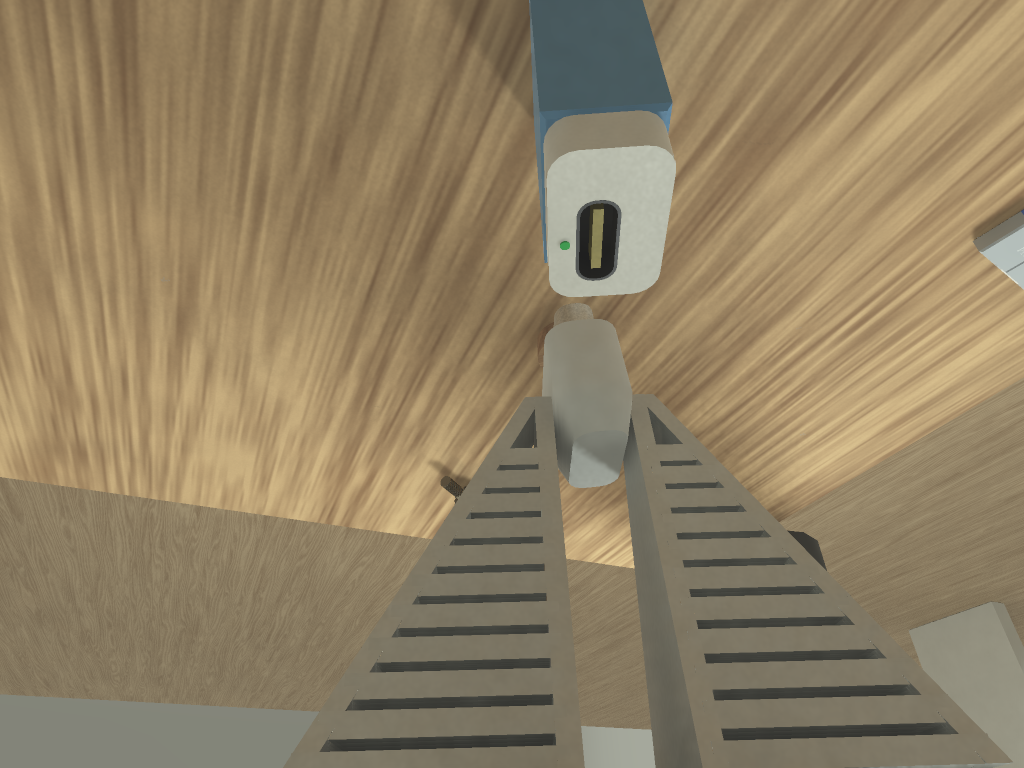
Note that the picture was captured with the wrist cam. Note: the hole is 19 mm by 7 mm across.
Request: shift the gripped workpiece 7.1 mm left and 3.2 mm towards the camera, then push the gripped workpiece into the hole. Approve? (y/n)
No. That move goes the wrong way. Tilt the gripped workpiece's back end 5° left, pivoting on its leading end. Twist it 3° counterclockwise, as seen from its back end. Move the gripped workpiece 7.1 mm right and 3.2 mm towards the camera. Then push it straight in.
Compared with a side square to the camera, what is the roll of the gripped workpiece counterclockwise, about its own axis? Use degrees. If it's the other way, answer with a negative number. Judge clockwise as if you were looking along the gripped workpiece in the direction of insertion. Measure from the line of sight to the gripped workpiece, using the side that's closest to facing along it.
-11
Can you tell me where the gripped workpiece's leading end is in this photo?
[570, 338]
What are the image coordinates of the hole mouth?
[597, 242]
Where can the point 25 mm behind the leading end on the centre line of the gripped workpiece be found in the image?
[596, 457]
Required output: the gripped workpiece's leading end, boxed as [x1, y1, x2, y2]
[551, 302, 591, 370]
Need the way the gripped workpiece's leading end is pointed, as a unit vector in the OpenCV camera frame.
[-0.11, -0.80, 0.60]
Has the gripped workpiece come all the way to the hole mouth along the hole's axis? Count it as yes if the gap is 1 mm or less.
no
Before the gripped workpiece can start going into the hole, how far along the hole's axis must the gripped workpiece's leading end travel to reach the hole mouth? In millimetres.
20.2 mm
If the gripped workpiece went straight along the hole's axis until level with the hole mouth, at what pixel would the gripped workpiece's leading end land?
[563, 260]
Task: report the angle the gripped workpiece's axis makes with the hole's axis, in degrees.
5°
